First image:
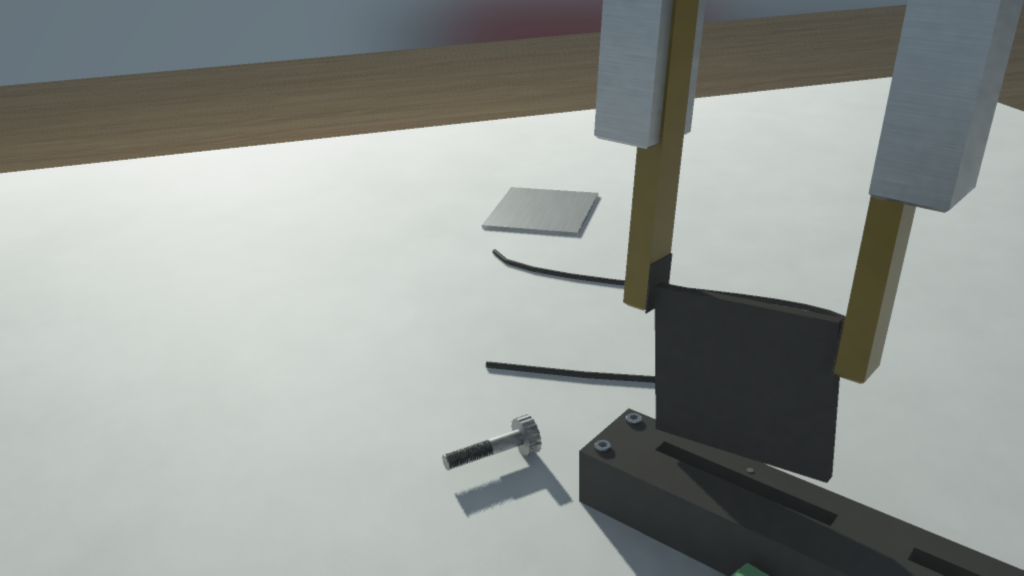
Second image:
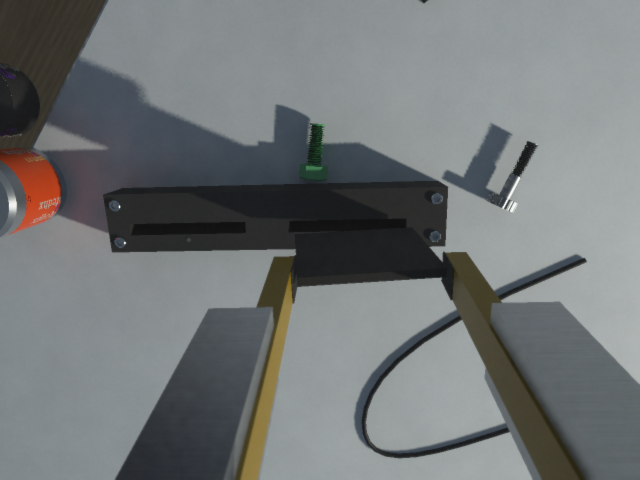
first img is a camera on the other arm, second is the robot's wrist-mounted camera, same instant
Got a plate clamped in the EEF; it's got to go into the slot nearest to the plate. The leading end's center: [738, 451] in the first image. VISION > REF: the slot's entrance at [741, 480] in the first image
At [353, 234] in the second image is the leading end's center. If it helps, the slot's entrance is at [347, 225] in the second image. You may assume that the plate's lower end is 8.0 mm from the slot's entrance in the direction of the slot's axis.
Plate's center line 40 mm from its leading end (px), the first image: [742, 332]
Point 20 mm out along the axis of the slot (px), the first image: [747, 427]
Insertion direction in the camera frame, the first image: [0.04, 0.89, 0.46]
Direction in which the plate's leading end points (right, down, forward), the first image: [0.07, 0.93, 0.35]
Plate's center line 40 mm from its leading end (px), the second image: [368, 267]
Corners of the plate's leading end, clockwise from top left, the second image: [294, 234], [412, 227], [412, 235], [295, 242]
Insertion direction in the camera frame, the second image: [0.03, -0.26, 0.96]
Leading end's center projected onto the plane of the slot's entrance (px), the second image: [353, 230]
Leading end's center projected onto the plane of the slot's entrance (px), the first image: [736, 472]
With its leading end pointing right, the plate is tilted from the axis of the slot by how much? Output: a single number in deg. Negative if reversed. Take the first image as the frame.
3
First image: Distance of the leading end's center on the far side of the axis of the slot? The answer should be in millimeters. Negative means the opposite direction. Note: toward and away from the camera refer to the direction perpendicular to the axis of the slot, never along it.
3.5
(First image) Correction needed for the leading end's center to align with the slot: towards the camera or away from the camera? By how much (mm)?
Towards, 3.5 mm
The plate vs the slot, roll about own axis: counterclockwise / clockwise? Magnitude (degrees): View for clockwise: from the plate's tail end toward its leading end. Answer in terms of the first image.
Counterclockwise, 1 degree
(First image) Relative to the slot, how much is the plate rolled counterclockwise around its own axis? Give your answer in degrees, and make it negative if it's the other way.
1
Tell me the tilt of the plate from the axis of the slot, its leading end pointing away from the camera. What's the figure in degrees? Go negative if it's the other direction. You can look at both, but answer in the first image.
-6
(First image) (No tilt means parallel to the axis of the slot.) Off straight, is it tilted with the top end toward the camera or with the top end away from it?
Top away
